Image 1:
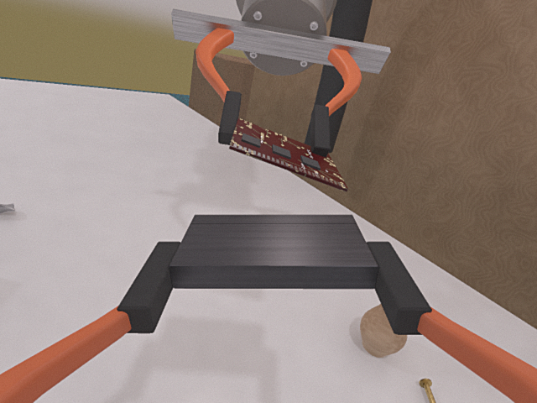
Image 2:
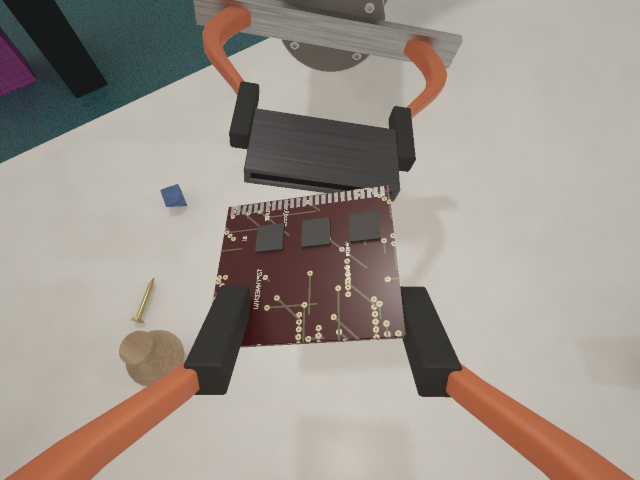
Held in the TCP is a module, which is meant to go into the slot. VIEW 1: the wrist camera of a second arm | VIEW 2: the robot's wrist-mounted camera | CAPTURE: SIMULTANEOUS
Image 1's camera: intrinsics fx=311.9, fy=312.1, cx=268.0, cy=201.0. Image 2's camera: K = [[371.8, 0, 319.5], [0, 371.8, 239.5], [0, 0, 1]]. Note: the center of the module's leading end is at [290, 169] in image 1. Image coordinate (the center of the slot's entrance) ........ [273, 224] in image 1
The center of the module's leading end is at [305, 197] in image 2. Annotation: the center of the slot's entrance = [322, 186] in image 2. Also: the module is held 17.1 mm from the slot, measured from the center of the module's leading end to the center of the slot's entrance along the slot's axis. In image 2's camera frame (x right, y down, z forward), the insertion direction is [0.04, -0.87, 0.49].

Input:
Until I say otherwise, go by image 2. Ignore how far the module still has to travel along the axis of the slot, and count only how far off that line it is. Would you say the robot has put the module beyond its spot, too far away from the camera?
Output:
No

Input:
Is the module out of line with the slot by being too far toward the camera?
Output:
Yes

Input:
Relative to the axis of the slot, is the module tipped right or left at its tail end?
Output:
right

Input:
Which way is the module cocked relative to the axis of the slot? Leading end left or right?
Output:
left

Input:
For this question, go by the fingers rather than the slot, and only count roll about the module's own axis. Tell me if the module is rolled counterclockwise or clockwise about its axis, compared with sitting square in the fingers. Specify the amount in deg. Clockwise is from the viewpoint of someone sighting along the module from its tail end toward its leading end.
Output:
counterclockwise, 12.8°

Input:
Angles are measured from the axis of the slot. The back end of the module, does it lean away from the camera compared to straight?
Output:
No

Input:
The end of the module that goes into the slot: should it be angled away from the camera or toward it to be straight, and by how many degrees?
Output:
Toward the camera, 2.6°

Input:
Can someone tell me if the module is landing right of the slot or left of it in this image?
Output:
It's landing left of it.

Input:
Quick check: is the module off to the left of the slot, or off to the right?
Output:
It's off to the left.

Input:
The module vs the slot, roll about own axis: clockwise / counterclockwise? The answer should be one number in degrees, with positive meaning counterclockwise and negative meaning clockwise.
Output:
22.0

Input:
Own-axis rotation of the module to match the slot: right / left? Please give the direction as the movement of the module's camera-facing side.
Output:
right
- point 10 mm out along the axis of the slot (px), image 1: [273, 212]
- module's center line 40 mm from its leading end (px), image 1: [284, 140]
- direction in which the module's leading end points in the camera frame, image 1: [0.02, 0.47, -0.89]
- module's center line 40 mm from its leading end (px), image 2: [301, 320]
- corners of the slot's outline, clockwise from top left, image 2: [250, 173], [392, 192], [389, 197], [250, 179]
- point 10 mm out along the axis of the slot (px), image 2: [321, 208]
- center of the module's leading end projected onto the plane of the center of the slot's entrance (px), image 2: [309, 155]
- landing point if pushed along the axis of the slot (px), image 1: [293, 185]

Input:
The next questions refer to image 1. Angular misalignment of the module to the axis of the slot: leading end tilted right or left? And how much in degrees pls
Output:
right, 1.4°

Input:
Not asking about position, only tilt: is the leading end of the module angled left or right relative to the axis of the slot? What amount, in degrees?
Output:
right, 1.4°
